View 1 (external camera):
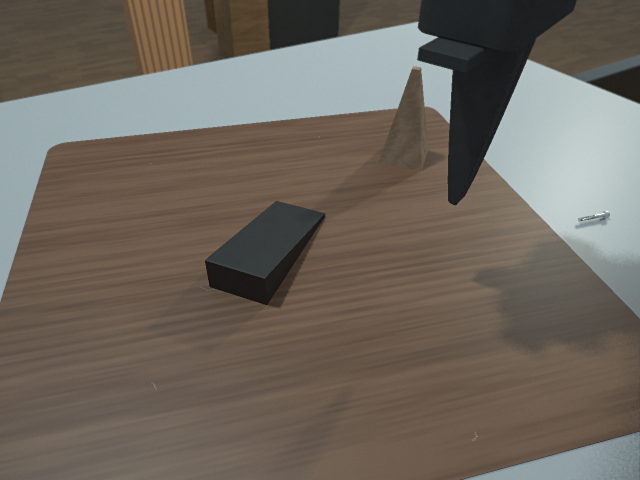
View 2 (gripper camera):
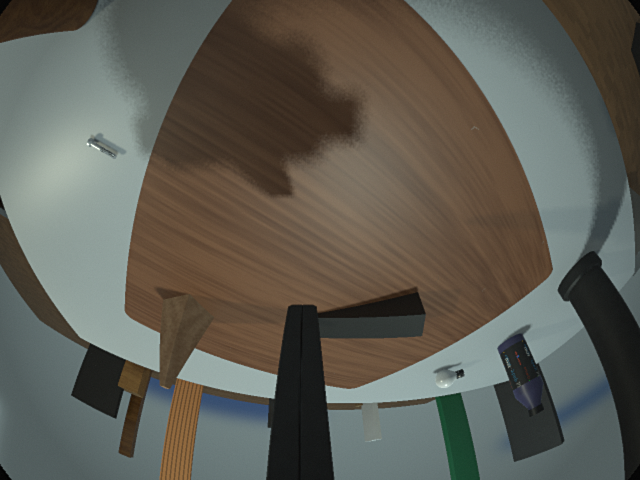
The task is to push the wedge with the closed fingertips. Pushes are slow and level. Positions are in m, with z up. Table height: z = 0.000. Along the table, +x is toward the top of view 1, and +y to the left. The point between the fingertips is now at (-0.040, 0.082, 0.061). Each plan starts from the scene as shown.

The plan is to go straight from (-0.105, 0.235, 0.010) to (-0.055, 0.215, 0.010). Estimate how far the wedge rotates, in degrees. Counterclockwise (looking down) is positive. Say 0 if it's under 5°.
0

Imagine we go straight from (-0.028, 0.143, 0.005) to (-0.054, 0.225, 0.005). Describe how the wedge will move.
It slides, and turns clockwise by about 35° (seen from above).

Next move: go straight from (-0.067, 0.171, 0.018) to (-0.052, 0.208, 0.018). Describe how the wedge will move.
It slides, and turns clockwise by about 20° (seen from above).

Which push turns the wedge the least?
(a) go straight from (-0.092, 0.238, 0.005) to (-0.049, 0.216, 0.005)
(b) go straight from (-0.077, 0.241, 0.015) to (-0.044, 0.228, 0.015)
(a)

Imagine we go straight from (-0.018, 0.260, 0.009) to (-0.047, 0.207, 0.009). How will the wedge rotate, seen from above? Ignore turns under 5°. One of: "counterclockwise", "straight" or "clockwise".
counterclockwise

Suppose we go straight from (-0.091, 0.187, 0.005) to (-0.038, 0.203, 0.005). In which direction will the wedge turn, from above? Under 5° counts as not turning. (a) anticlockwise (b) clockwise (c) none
b

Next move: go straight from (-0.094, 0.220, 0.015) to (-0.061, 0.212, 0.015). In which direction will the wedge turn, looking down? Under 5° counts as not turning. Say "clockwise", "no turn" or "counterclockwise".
no turn

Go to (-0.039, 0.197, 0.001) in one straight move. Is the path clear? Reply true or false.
false

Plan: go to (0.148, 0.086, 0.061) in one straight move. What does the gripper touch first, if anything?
The pyramid

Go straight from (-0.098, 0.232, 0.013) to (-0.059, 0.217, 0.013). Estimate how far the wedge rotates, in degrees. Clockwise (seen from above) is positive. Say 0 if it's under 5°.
0

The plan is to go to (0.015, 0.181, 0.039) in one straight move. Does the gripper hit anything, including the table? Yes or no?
No

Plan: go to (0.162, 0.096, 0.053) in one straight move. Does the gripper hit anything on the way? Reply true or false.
true
